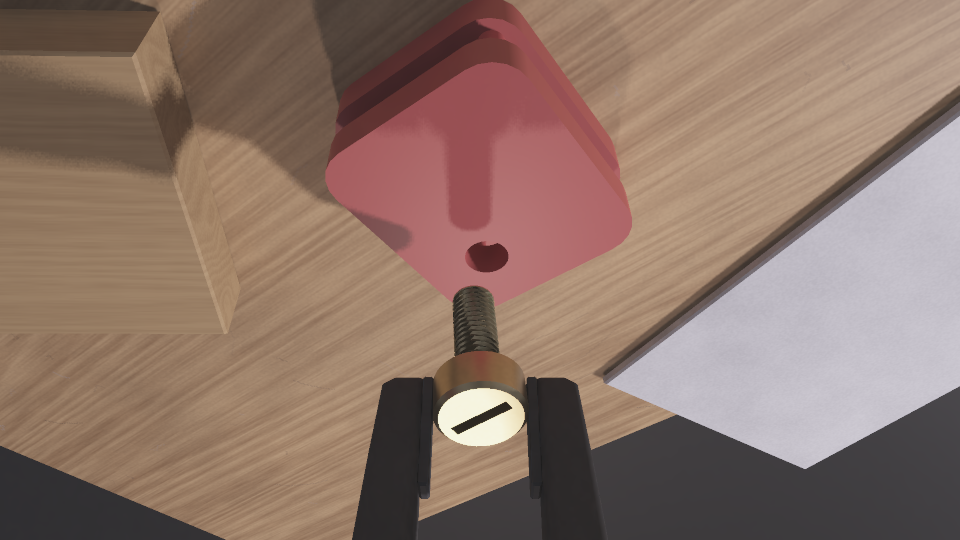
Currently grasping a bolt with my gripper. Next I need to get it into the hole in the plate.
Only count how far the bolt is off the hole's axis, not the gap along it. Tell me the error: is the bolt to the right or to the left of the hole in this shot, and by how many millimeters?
To the left, 2.8 millimeters
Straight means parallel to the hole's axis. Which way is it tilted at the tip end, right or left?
left
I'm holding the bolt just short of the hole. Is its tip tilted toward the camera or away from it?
Away from the camera.
